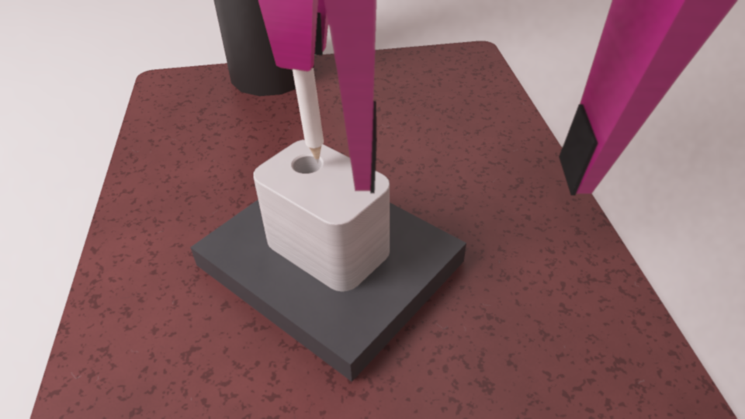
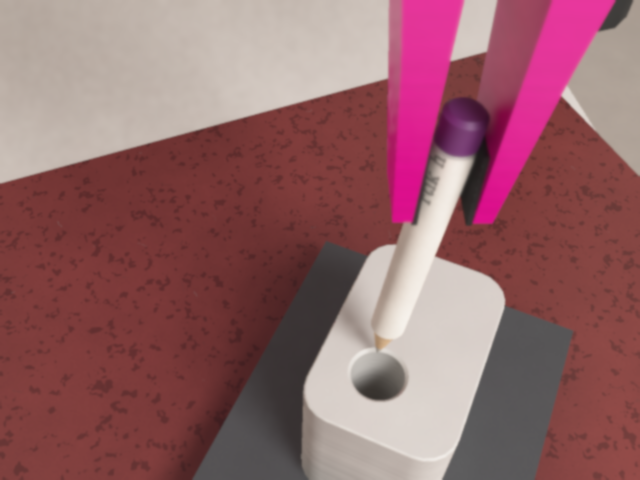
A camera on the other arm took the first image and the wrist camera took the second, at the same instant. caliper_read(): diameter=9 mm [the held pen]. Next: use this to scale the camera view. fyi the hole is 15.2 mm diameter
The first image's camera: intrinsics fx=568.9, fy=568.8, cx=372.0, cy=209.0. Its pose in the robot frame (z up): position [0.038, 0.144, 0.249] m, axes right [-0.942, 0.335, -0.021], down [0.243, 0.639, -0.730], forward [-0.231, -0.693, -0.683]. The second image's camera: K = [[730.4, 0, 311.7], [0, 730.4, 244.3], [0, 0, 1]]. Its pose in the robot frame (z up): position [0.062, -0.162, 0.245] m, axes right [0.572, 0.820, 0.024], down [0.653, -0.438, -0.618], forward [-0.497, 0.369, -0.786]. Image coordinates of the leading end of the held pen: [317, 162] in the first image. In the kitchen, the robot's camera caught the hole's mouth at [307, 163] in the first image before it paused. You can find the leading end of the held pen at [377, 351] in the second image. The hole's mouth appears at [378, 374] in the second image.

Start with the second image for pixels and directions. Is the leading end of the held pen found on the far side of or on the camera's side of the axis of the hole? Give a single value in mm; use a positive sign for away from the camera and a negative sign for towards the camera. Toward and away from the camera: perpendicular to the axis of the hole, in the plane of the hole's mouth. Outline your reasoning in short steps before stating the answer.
The second image: bottom at [377, 351], hole at [378, 374]
The first image: bottom at [317, 162], hole at [307, 163]
Let g be the gap along the axis, d the offset away from the second image's camera, and s the offset to the right in the second image
s ≈ -1.3 mm
In the second image it looks 6.0 mm out along the axis: 0.48 g + 0.88 d + 0.01 s = 6.0
In the first image it looks -0.2 mm out along the axis: 0.79 g - 0.37 d - 0.49 s = -0.2
Solving: g = 1.7 mm, d = 5.9 mm
Answer: 5.9
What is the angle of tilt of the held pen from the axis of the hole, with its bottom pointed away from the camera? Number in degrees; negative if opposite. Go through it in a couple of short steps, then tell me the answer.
Bottom at [377, 351]
50 mm back along its center line: [419, 240]
If it were straight, that would be at [398, 239]
The difference has a component of 4.0 px away from the camera
At about 3.43 px/mm, that's 4.0 / 3.43 = 1.2 mm
Its rear end leans asin(1.2 / 50) = 1° that way, so its bottom points towards the camera
Answer: -1
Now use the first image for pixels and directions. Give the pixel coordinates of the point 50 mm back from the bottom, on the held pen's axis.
[305, 82]
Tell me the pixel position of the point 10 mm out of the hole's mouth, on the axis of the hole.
[305, 148]
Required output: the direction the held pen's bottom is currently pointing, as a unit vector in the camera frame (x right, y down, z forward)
[0.04, 0.66, 0.75]
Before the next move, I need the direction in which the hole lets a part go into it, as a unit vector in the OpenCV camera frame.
[0.02, 0.73, 0.68]
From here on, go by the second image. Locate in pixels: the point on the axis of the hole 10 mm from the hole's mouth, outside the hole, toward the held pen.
[381, 356]
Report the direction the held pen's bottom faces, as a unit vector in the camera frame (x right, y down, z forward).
[-0.12, 0.62, 0.78]
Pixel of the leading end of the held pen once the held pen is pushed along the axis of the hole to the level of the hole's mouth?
[377, 354]
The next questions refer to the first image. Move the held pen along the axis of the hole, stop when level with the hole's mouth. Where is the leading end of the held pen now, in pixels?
[318, 165]
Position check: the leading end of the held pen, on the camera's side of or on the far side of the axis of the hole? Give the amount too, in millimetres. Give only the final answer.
camera's side, 2.5 mm
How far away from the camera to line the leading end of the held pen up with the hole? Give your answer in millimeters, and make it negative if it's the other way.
2.5
